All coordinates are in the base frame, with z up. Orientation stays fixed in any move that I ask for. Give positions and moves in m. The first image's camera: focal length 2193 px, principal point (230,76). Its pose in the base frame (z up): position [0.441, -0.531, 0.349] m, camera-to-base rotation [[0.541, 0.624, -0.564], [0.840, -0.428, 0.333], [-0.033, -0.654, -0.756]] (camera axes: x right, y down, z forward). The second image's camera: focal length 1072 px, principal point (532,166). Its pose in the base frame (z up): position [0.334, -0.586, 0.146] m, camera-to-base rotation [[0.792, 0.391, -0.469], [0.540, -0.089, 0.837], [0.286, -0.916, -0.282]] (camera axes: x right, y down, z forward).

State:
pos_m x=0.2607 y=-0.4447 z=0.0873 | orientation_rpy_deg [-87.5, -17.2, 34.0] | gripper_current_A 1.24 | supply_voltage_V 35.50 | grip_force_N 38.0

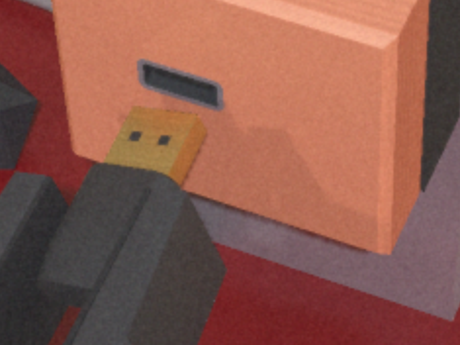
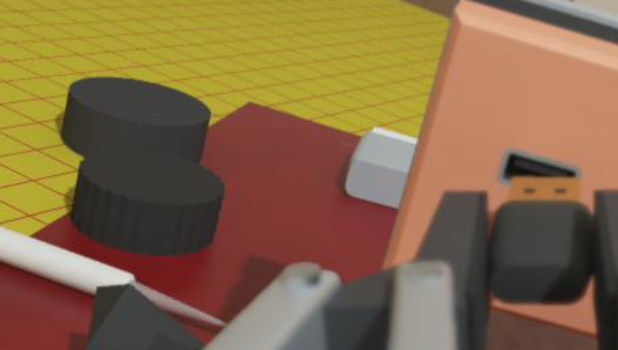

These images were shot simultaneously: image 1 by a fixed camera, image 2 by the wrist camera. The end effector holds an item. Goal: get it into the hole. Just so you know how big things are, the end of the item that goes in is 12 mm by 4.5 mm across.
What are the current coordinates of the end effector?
x=0.2607 y=-0.4447 z=0.0873
